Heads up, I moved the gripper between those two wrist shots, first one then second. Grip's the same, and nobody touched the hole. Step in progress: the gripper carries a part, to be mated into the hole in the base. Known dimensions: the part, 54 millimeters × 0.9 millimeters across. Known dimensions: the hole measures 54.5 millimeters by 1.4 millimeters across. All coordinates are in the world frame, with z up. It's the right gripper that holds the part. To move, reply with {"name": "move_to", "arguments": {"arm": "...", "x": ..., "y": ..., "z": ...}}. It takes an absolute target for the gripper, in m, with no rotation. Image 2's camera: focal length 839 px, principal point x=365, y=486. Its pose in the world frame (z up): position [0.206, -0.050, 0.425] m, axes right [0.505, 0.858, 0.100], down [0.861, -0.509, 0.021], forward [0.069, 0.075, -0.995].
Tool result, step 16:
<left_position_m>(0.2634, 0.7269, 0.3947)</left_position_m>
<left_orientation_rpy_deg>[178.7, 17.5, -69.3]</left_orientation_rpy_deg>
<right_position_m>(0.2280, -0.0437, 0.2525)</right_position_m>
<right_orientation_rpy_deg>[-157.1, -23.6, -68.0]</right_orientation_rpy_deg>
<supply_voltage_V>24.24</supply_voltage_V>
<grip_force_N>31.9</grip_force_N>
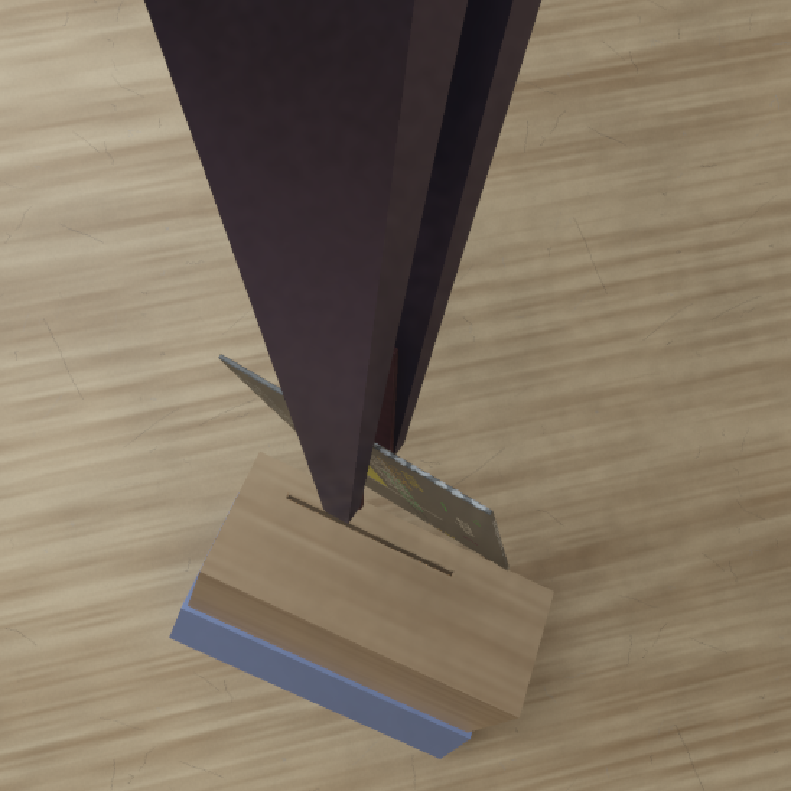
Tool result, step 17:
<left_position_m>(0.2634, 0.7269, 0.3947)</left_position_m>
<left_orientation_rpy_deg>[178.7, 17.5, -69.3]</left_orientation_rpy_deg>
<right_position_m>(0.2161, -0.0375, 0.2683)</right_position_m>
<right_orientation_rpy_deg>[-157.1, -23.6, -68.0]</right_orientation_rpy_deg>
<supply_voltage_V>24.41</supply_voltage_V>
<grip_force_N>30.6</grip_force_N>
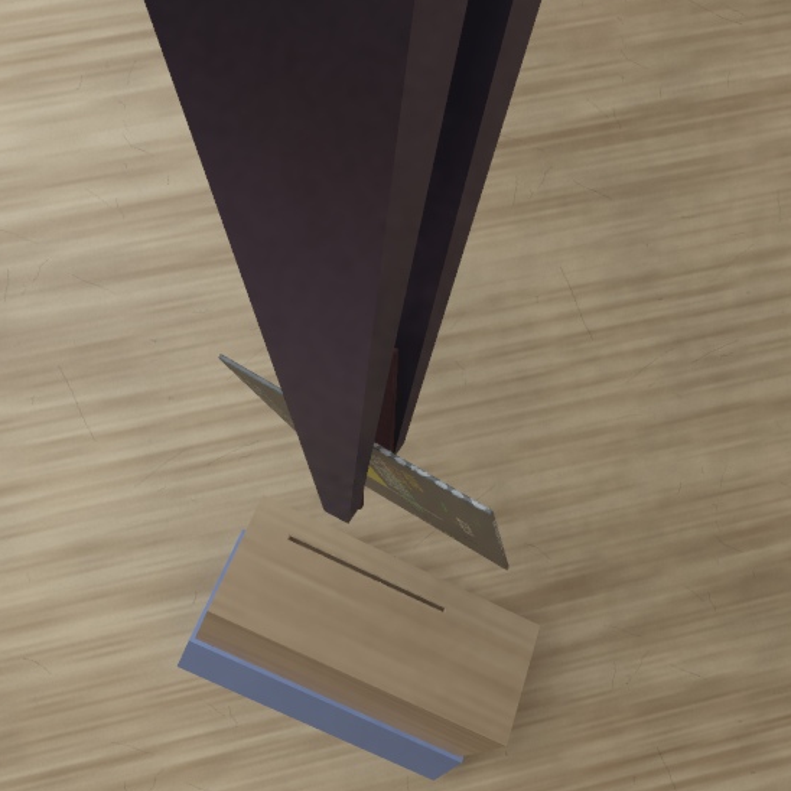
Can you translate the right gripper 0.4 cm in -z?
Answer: {"name": "move_to", "arguments": {"arm": "right", "x": 0.2161, "y": -0.0375, "z": 0.2643}}
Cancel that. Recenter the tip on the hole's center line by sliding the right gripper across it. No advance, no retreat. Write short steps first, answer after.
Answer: Now at (0.2161, -0.0375, 0.2683)
Move by (0.0014, 0.0003, 0.0003)
x: 0.2161 + 0.0014 = 0.2175
y: -0.0375 + 0.0003 = -0.0372
z: 0.2683 + 0.0003 = 0.2686
Answer: {"name": "move_to", "arguments": {"arm": "right", "x": 0.2175, "y": -0.0372, "z": 0.2686}}
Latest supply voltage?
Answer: 24.41 V
